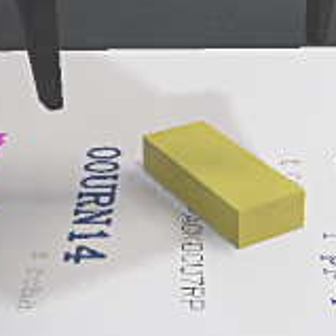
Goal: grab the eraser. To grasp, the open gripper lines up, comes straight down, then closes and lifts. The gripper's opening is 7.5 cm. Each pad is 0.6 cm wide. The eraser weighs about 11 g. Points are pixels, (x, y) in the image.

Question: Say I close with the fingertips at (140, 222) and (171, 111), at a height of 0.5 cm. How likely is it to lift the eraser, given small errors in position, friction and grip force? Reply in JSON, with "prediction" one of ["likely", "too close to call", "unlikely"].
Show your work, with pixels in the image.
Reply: Way in: clear.
The fingers overlap it by 0.7 cm from their tips.
They meet a corner or a slope.
That's too steep for friction to hold.
Answer: {"prediction": "unlikely"}
